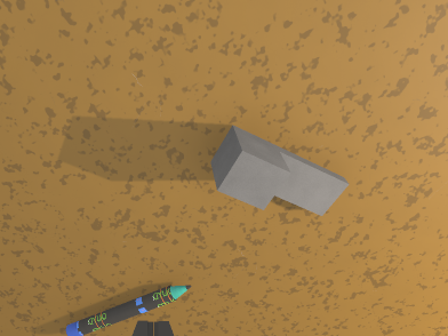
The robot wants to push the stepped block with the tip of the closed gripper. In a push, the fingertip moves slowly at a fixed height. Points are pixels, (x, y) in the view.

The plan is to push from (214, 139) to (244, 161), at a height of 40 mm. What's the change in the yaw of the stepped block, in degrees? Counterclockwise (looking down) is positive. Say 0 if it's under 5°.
0
